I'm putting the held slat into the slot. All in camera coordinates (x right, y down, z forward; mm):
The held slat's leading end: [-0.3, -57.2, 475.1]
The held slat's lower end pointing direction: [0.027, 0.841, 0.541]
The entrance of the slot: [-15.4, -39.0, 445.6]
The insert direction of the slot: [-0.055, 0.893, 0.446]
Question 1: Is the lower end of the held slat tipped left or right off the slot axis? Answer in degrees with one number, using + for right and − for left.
4.7
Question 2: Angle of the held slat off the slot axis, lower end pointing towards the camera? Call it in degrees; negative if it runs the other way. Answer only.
-6.3
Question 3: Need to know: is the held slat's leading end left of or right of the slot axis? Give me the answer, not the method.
Right
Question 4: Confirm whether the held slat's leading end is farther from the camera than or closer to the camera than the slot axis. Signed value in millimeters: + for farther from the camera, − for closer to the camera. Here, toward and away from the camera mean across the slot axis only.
34.6
